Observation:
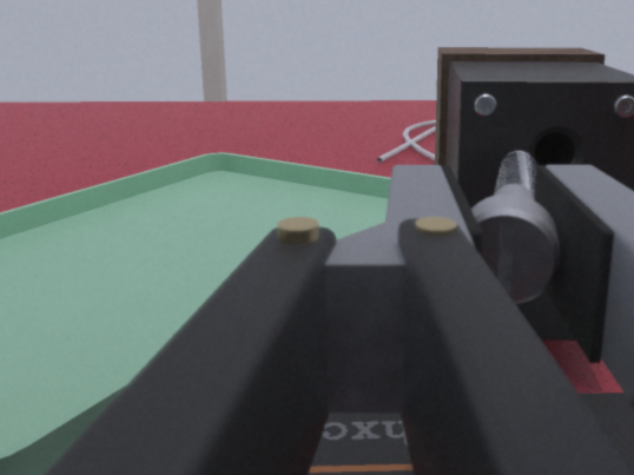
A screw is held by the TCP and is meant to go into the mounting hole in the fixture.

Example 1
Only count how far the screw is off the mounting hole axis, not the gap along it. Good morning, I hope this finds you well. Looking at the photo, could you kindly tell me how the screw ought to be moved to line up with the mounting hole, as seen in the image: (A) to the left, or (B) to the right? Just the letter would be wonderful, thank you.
B
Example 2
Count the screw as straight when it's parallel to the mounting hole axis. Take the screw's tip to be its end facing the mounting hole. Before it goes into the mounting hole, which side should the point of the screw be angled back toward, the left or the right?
It should be angled back toward the left.
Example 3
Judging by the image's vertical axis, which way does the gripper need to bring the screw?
Up
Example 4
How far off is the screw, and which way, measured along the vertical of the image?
3 mm toward the bottom
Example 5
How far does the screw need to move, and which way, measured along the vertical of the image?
3 mm toward the top
